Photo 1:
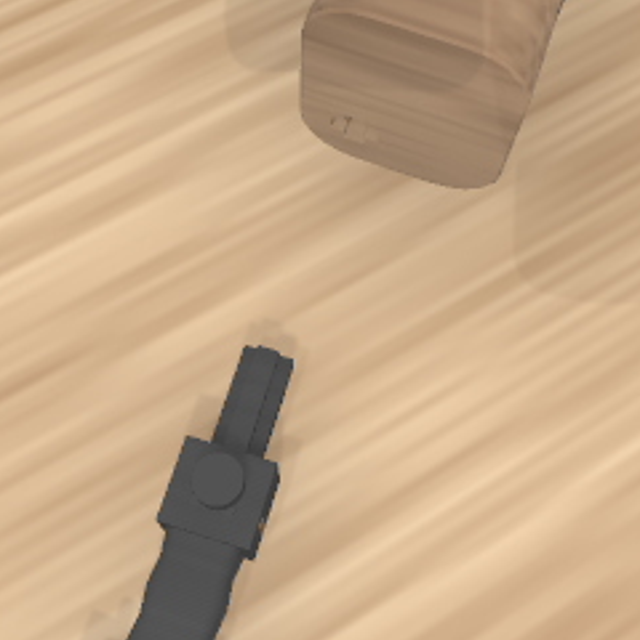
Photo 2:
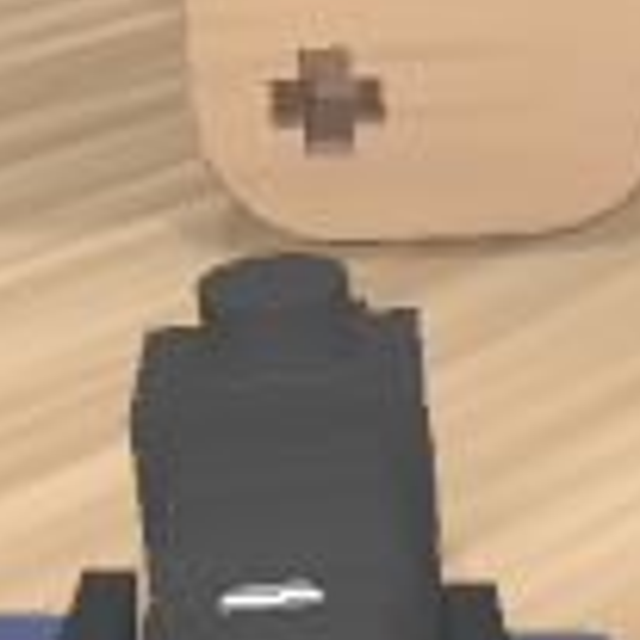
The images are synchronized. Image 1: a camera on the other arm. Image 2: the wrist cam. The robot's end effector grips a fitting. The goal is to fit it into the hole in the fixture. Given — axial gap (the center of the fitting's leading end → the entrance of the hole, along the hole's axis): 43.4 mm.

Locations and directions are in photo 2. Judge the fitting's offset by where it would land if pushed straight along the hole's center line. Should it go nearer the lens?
Yes
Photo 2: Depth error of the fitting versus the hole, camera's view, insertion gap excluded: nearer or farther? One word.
farther
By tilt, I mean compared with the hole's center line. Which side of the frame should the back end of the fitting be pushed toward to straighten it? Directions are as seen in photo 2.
Left
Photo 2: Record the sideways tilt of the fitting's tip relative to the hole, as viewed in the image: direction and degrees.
Left, 2°
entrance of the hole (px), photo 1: [354, 129]
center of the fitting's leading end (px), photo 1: [269, 354]
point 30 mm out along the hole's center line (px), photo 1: [297, 277]
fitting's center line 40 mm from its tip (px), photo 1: [186, 599]
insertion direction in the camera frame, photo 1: [0.32, -0.84, 0.43]
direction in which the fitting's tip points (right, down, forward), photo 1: [0.28, -0.85, 0.44]
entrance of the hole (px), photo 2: [326, 102]
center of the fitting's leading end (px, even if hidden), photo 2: [298, 330]
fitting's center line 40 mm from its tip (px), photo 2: [288, 617]
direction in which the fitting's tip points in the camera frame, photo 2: [-0.01, -0.37, 0.93]
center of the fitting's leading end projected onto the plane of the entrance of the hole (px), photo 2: [329, 140]
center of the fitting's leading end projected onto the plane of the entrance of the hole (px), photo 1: [354, 137]
